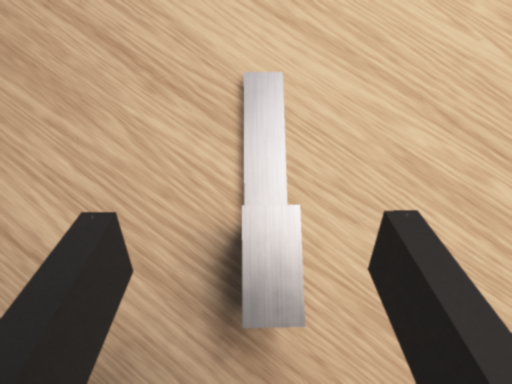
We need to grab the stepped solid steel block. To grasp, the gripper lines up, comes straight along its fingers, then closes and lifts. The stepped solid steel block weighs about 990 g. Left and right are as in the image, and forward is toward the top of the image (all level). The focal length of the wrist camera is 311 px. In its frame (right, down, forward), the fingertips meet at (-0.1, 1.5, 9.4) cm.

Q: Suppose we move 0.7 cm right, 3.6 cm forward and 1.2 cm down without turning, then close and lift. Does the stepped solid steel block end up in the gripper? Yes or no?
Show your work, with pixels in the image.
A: Open fingertips: (168, 144) and (374, 143)
Their height above the table: 10.6 cm
Way in: clear.
Between the pads: nothing. They close 5.0 cm to the side of it.
Answer: No

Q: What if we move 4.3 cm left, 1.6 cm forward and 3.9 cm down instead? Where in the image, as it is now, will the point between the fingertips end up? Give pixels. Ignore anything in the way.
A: (153, 208)

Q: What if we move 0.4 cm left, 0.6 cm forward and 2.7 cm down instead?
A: (241, 229)

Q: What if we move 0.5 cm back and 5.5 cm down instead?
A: (251, 258)

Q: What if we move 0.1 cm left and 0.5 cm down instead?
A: (248, 242)

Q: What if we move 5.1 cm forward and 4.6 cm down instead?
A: (252, 138)

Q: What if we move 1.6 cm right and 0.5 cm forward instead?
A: (303, 224)
